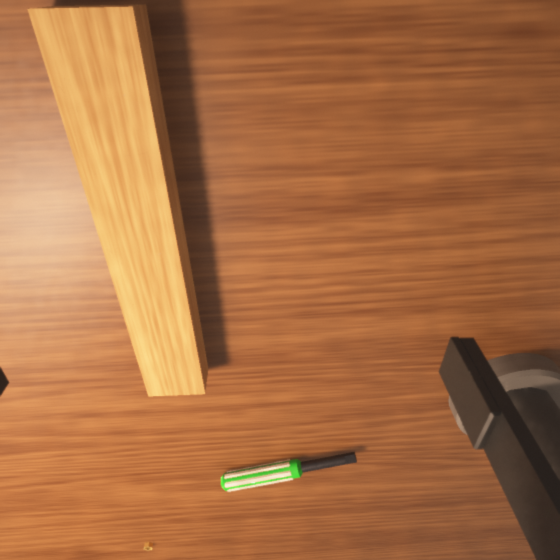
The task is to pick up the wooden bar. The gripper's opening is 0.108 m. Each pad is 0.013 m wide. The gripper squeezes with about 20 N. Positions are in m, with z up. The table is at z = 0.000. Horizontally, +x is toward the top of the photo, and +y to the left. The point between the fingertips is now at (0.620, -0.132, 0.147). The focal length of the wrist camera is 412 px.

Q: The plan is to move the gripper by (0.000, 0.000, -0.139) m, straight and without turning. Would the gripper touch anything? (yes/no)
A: yes

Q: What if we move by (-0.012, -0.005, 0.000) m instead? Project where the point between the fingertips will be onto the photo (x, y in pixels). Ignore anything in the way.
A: (249, 390)

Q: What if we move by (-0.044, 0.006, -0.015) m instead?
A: (220, 419)

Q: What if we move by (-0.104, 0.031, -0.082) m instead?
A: (195, 383)

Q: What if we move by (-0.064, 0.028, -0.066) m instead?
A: (186, 352)
